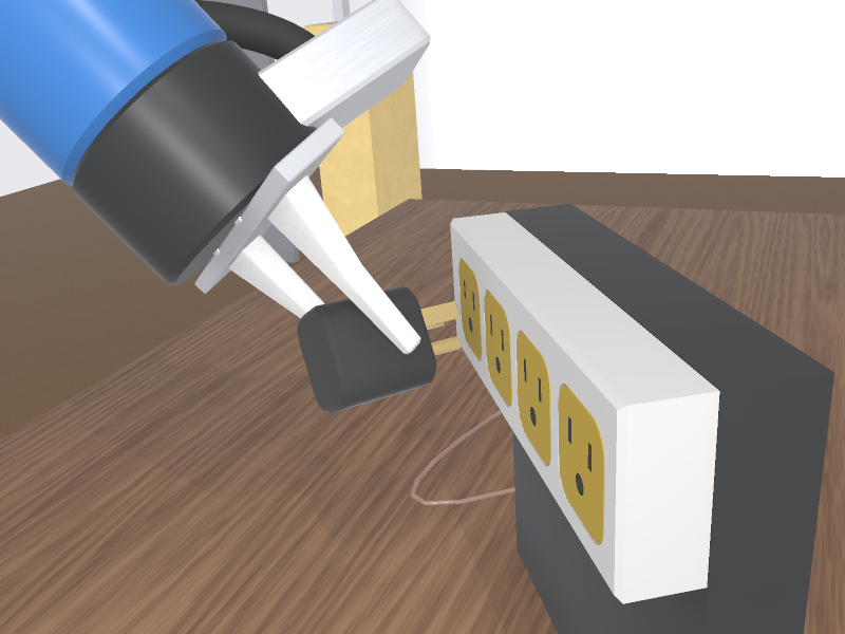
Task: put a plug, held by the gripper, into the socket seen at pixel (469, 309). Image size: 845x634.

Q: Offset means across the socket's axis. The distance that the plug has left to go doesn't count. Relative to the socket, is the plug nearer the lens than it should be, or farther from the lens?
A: Farther
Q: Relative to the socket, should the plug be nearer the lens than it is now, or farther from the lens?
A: Nearer
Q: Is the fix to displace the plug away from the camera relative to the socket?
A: No
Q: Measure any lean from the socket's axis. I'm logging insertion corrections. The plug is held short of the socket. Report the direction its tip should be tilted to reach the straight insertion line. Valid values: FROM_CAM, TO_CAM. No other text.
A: TO_CAM
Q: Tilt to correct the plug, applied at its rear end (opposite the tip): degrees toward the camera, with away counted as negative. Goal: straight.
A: -18°
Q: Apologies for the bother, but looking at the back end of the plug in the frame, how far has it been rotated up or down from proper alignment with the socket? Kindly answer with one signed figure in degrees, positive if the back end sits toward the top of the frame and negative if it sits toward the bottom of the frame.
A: -6°
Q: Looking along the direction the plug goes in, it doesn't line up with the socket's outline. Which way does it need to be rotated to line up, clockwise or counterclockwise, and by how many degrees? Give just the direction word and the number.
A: clockwise 30
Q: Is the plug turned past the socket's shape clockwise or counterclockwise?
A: counterclockwise
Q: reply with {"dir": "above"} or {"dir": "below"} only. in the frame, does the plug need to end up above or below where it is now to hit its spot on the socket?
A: {"dir": "above"}
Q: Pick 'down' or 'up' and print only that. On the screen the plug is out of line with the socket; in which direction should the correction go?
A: up
